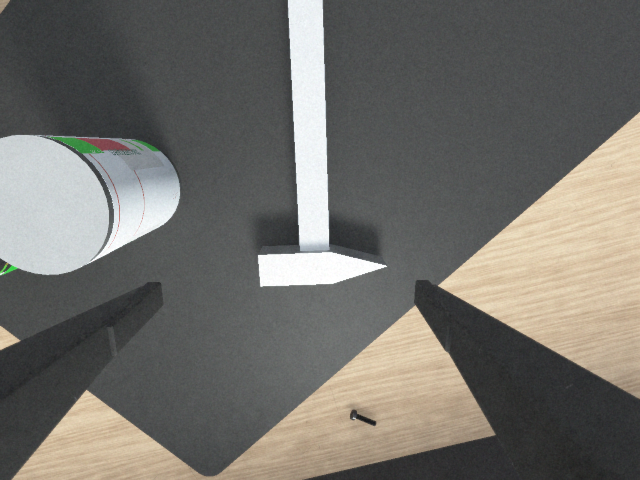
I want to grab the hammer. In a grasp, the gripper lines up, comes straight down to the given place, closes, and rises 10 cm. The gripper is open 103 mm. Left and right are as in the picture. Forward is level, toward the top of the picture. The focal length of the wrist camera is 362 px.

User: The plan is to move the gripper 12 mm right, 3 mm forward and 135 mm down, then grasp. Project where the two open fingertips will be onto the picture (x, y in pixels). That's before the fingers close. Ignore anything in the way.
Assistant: (248, 220) and (382, 219)

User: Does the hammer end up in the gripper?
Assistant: No.
